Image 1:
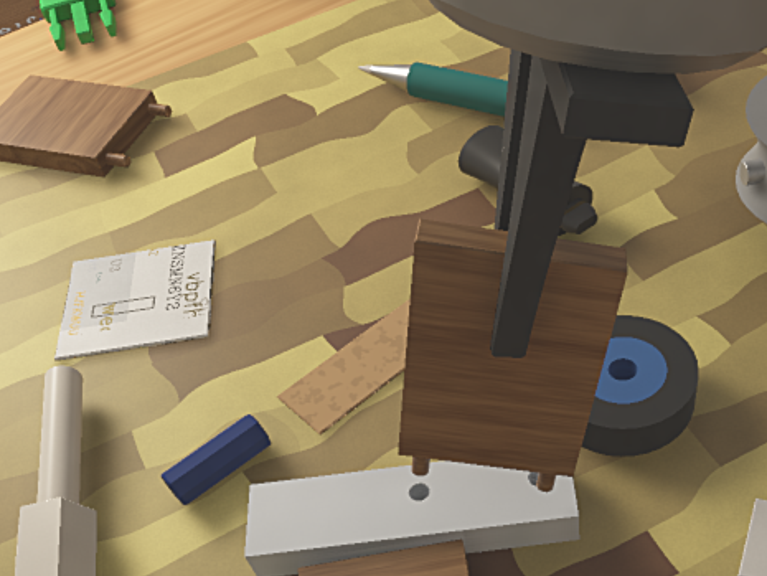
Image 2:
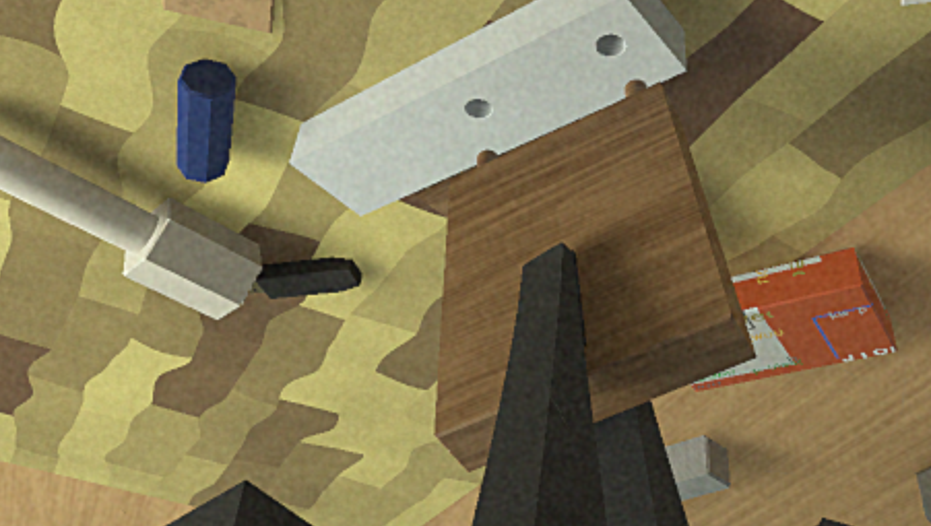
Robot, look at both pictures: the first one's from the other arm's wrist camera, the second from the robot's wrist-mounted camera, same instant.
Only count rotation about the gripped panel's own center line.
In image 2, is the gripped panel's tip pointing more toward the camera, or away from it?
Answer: Away

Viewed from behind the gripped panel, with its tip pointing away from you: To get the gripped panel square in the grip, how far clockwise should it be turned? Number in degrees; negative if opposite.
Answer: -8

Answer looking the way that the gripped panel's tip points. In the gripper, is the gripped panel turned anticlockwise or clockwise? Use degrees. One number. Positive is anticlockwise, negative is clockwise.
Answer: -8

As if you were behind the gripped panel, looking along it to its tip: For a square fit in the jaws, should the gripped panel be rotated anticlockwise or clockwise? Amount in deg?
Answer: 8° anticlockwise

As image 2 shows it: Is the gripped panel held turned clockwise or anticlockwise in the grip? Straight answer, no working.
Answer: Clockwise
